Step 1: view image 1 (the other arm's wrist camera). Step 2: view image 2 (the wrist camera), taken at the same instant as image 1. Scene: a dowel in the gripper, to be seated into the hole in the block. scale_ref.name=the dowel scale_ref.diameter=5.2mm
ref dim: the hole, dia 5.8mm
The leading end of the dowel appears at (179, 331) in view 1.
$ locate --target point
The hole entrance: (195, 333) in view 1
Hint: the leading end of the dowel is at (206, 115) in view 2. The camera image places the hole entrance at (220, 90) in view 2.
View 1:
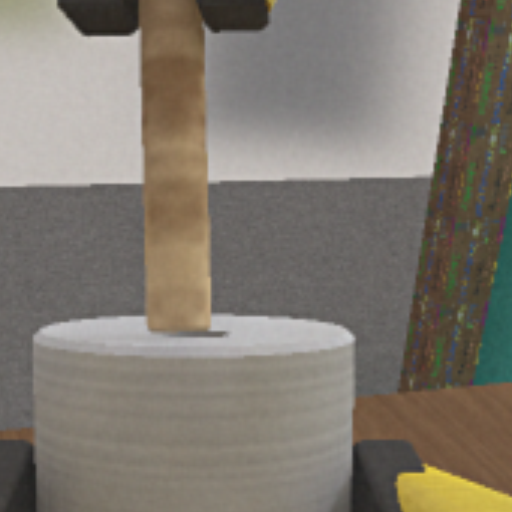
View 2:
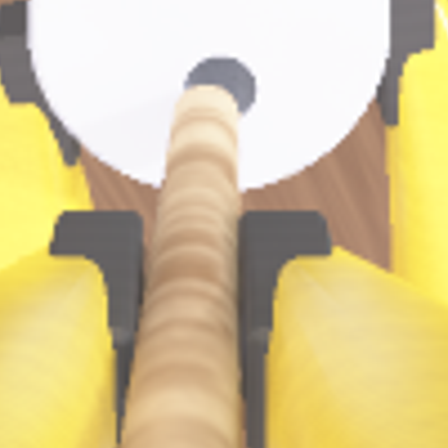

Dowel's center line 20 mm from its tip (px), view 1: (173, 82)
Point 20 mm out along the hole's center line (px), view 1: (195, 85)
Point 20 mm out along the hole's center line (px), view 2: (226, 213)
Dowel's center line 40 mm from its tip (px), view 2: (184, 383)
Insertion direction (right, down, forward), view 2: [-0.01, -0.36, 0.93]
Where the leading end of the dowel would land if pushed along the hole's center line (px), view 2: (206, 113)
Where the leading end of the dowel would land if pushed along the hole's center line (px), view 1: (179, 336)
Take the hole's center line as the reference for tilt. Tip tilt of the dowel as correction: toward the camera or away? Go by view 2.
As correction, the tip should be tilted 5° toward the camera.
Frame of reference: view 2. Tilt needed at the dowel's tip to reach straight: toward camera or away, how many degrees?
Toward, 5°
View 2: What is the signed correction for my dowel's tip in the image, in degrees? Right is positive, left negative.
-2°
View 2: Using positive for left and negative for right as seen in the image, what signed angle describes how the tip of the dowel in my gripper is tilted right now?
-2°
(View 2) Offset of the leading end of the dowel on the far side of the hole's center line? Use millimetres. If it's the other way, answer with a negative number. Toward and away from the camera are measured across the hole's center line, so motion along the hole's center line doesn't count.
2
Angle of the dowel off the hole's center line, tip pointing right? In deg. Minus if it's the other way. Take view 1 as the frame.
1
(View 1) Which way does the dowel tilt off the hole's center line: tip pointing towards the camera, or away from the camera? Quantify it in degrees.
Towards, 6°
